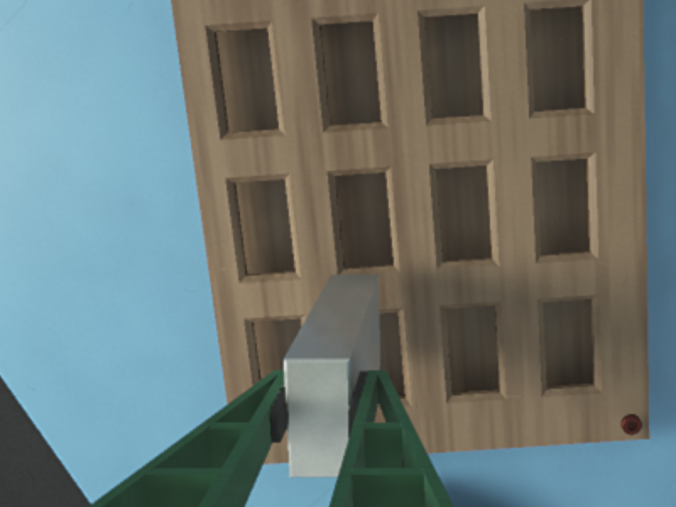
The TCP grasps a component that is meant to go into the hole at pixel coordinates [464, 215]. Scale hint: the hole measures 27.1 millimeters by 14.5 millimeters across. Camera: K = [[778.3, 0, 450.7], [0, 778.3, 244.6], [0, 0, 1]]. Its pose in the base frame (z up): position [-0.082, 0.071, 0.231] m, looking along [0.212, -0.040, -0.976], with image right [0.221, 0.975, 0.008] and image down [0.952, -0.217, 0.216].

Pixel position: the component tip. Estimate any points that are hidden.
[356, 319]
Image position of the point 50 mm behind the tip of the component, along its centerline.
[328, 394]
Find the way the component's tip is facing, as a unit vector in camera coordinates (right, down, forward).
[0.00, -0.23, 0.97]
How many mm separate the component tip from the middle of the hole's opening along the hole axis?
Hard to tell when looking along the axis: roughly 4 to 27 mm. A side view would settle it.
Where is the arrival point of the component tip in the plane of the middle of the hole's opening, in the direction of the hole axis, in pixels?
[360, 308]
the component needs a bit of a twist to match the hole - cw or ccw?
ccw
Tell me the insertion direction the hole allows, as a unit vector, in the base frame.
[0.00, 0.00, -1.00]
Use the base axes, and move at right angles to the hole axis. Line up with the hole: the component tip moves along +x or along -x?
-x
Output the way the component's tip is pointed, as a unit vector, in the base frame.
[-0.01, 0.01, -1.00]
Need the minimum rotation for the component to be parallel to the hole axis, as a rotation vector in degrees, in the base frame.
[-1, -1, 0]
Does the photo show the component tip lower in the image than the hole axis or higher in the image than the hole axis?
lower
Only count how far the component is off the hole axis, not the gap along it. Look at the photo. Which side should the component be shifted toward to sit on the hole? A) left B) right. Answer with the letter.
B
